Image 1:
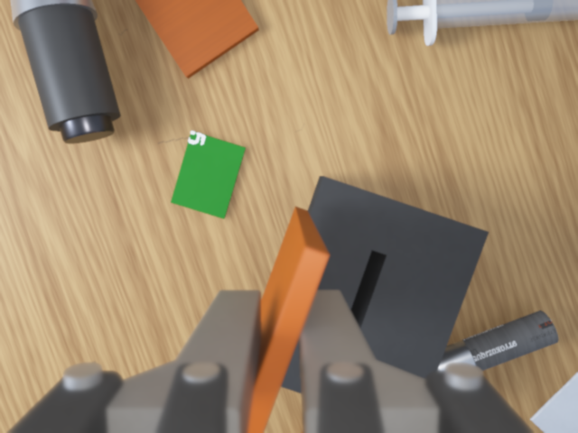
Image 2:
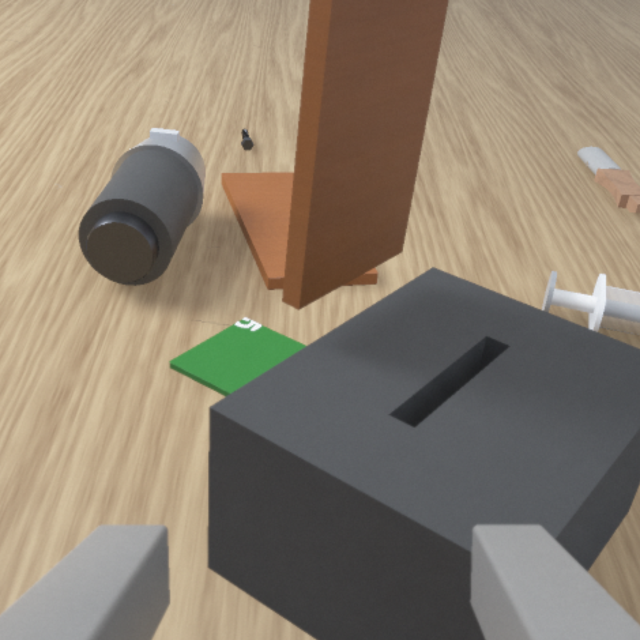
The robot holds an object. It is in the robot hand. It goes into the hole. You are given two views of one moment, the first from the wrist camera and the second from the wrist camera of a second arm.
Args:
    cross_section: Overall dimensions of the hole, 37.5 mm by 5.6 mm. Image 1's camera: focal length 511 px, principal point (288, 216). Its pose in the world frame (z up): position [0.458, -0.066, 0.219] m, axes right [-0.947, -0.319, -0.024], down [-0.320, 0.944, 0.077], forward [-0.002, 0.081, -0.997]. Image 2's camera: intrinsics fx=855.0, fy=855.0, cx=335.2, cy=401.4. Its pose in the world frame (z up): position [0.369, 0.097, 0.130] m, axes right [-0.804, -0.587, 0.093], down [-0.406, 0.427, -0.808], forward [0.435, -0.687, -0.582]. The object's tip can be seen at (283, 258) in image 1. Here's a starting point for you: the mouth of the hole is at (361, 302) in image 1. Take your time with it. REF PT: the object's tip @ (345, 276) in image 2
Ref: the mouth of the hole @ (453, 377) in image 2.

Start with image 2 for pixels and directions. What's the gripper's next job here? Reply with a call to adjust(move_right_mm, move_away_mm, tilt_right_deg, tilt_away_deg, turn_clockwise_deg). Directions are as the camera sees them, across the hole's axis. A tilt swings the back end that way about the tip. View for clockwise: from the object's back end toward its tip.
adjust(24.4, -21.2, -2, 2, -1)

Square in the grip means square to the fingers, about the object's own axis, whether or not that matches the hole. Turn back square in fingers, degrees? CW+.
-20°
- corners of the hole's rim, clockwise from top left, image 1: (371, 249), (386, 255), (351, 353), (337, 348)
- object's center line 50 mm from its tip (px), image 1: (282, 295)
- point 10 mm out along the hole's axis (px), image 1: (365, 309)
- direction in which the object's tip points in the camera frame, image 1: [-0.01, -0.10, 1.00]
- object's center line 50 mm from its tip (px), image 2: (381, 22)
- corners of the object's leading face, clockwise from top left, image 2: (281, 302), (386, 245), (402, 252), (298, 311)
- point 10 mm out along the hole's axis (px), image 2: (463, 333)
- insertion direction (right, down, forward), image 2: [-0.09, 0.81, 0.58]
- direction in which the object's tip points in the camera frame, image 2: [-0.12, 0.79, 0.61]
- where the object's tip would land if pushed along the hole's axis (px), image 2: (342, 306)
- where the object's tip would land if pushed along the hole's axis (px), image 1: (283, 254)

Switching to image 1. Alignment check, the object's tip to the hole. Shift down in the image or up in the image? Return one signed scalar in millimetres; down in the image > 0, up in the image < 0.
16.8

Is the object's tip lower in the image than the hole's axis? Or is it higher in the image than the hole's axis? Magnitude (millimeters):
higher, 16.8 mm
